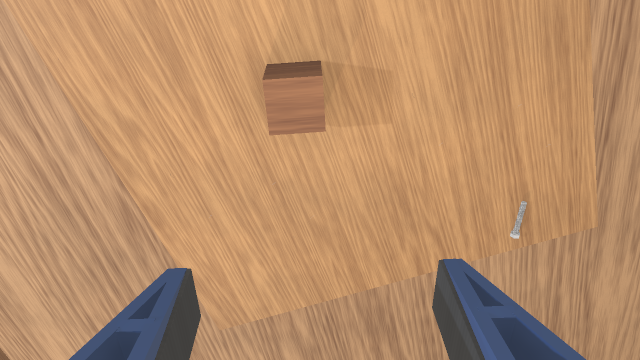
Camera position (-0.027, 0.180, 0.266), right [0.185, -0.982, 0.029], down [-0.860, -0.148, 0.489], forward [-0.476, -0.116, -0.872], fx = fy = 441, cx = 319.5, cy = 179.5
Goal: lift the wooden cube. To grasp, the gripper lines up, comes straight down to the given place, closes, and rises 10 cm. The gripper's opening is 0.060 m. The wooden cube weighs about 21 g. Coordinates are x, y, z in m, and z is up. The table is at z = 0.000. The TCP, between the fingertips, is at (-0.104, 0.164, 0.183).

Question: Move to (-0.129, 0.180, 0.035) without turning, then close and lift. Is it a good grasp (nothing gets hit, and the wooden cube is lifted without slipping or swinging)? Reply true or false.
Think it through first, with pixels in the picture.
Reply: Open fingertips: (222, 135) and (328, 132)
Their height above the table: 0.035 m
Way in: clear.
Between the pads: nothing. They close 0.002 m short of it.
Answer: false
